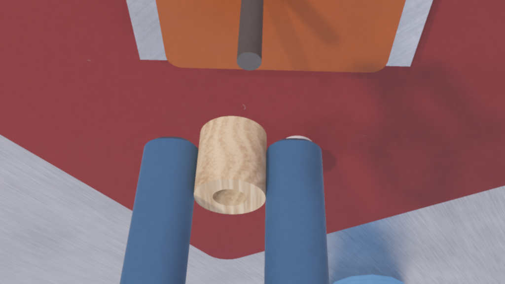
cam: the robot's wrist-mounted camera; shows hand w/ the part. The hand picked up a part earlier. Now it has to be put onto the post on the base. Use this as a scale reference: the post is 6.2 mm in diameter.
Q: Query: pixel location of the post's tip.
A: (249, 61)
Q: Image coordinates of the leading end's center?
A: (233, 135)
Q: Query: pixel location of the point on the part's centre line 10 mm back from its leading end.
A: (231, 174)
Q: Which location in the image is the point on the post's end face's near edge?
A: (249, 52)
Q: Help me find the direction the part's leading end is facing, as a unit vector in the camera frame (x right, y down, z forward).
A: [0.03, -0.82, 0.57]
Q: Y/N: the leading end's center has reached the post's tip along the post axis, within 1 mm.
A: no
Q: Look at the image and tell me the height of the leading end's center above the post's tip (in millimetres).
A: 23.9
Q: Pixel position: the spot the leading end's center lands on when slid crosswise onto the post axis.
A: (244, 137)
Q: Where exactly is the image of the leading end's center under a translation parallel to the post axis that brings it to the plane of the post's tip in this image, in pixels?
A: (238, 58)
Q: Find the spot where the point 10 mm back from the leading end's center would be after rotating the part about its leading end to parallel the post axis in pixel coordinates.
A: (230, 173)
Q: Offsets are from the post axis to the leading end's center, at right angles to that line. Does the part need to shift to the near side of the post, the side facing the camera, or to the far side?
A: far
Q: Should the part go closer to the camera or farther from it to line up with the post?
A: Farther
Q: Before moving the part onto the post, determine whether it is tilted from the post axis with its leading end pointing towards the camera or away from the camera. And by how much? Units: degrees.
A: 2.0° towards
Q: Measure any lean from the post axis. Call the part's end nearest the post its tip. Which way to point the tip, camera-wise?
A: Away from the camera.
